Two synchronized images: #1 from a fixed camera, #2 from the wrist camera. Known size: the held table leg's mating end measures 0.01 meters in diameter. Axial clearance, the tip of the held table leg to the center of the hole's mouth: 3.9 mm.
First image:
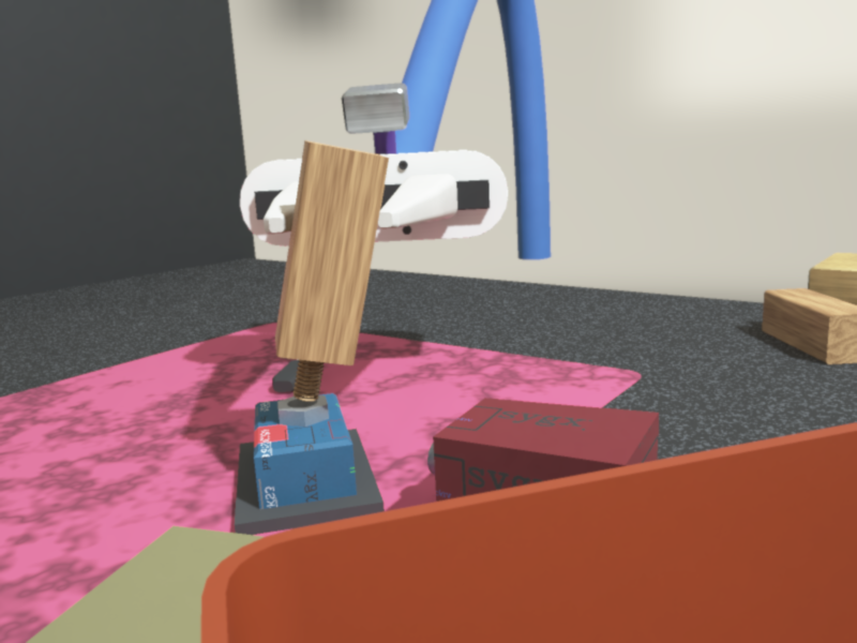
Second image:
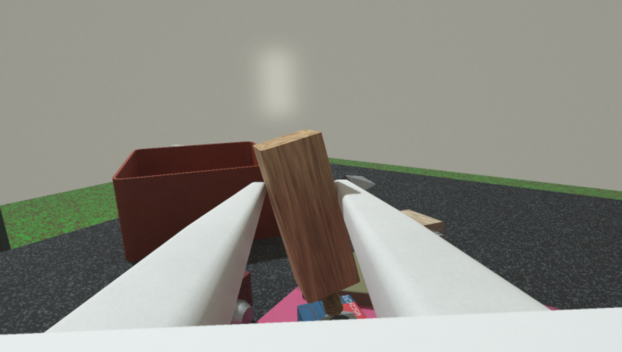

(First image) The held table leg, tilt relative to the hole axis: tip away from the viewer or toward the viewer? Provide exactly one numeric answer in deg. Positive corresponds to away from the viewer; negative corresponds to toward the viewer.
3
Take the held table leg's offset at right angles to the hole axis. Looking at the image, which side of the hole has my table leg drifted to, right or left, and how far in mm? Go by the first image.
Right, 1.5 mm
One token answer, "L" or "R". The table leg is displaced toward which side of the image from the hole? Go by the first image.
R
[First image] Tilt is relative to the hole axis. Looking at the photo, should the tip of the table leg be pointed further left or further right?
It should be pointed further right.
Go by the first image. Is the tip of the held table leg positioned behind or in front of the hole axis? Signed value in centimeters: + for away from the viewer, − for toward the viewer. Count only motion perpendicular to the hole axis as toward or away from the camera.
-0.51
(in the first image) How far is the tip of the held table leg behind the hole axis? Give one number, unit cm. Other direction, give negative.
-0.51
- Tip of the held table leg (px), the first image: (305,396)
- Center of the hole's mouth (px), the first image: (302,402)
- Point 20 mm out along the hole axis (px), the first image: (297,352)
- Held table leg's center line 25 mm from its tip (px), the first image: (315,333)
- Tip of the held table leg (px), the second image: (334,310)
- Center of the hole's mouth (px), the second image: (340,322)
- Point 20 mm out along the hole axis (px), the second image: (340,287)
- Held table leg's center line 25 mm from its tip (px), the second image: (322,268)
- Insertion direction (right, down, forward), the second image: [0.02, 0.97, 0.24]
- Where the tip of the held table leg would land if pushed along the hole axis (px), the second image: (334,316)
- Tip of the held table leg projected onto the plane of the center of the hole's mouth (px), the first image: (306,406)
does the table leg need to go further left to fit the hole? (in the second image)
no
